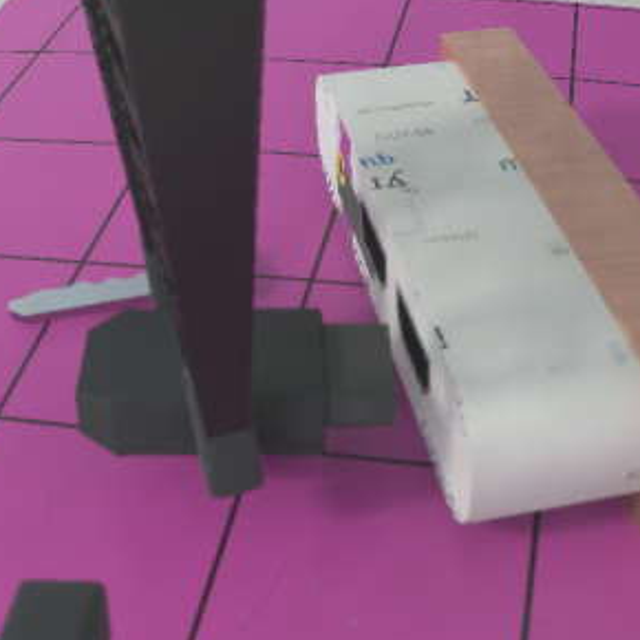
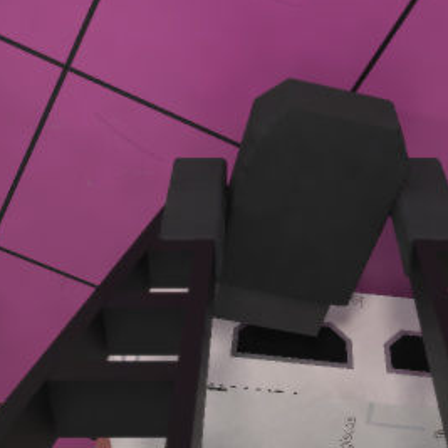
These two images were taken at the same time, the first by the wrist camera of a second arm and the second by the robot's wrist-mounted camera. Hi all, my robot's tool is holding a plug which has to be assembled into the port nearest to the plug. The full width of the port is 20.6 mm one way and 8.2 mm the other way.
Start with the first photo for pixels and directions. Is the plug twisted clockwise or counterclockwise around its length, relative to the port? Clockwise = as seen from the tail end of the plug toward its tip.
Counterclockwise

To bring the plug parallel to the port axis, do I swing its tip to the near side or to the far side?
Far side

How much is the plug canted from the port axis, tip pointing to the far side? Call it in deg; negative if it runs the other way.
-5

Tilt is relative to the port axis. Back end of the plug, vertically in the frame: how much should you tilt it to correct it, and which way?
9°, down

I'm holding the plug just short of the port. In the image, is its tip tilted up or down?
Down

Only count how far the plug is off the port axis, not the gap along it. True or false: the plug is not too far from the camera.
True

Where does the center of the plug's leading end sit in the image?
[391, 379]

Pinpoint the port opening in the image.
[412, 342]

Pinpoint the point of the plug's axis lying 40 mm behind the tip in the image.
[141, 380]

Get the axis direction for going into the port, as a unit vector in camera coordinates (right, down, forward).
[0.98, -0.15, 0.15]

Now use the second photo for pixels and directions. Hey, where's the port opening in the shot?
[292, 340]

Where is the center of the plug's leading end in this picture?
[263, 310]

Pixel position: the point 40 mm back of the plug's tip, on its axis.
[324, 148]

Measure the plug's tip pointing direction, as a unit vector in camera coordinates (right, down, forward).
[-0.25, 0.83, 0.49]

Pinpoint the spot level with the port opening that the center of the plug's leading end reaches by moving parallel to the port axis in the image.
[261, 328]

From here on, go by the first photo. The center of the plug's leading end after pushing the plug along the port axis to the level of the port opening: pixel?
[421, 374]

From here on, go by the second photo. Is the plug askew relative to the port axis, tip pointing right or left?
Left
